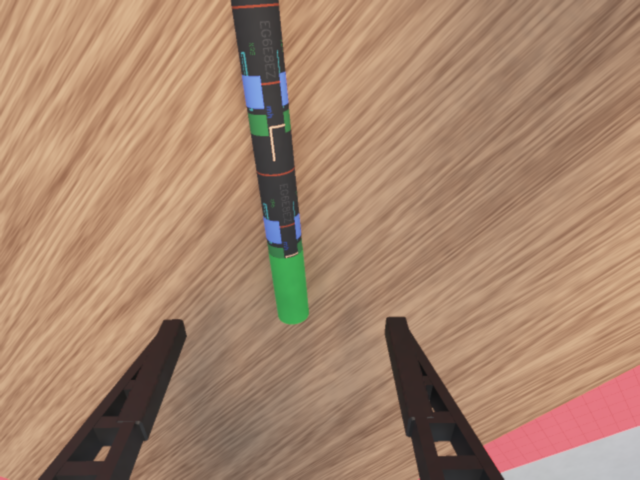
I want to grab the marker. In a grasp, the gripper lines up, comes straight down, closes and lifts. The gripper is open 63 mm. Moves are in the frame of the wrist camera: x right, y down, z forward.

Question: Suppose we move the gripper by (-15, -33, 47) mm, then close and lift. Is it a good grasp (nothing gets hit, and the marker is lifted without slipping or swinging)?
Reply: No

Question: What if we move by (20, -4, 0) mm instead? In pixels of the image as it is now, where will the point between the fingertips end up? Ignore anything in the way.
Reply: (349, 314)

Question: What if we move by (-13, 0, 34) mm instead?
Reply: (259, 307)

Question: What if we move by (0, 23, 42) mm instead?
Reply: (294, 359)
